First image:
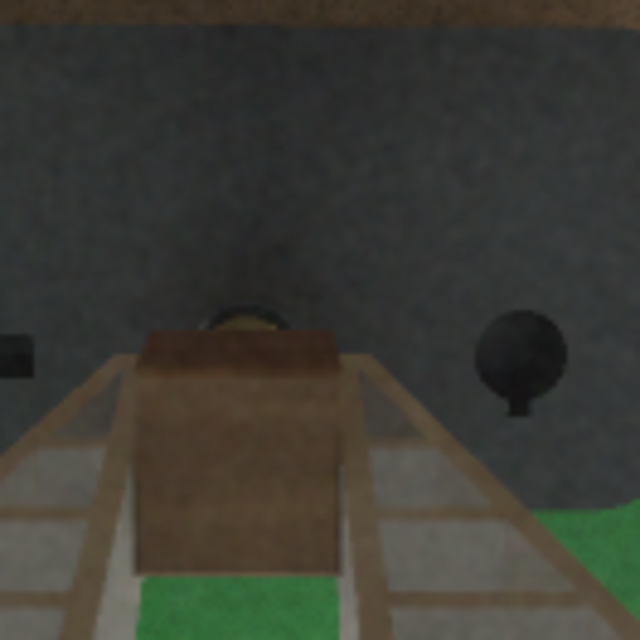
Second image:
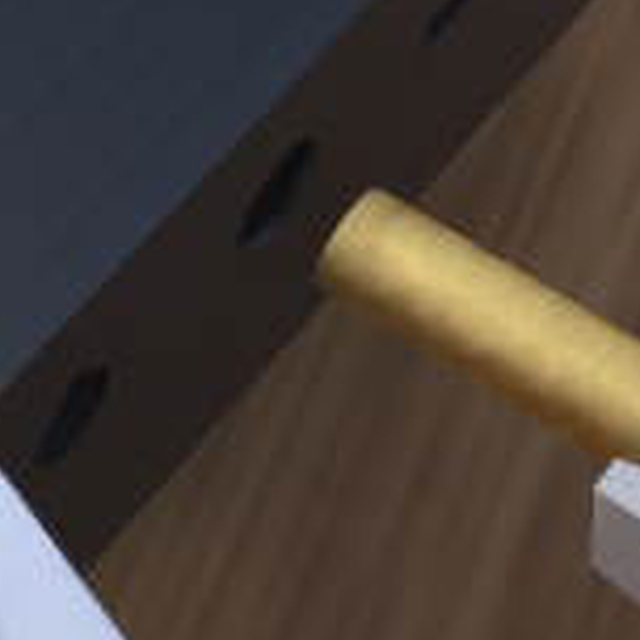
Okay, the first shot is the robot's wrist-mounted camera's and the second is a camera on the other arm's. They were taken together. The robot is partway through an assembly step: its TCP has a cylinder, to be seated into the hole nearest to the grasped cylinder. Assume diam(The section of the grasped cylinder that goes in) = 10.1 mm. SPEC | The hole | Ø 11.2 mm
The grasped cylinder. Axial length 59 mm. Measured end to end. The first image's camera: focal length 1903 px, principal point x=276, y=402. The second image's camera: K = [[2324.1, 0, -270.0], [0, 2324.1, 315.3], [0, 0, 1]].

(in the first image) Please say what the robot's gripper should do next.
It's lined up and straight, so push it straight in.
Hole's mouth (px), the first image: x=247, y=356
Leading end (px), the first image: x=246, y=364
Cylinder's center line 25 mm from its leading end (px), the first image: x=243, y=403
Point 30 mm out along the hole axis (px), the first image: x=243, y=400
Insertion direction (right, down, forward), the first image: [0.00, -0.16, 0.99]
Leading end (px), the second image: x=347, y=237
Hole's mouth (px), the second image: x=278, y=195
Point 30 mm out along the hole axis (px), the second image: x=579, y=376
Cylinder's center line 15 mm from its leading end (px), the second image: x=497, y=327
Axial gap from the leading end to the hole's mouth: 7.2 mm
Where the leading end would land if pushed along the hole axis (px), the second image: x=278, y=196
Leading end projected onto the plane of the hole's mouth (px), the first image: x=247, y=355
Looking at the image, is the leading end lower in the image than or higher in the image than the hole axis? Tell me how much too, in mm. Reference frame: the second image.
0.0 mm
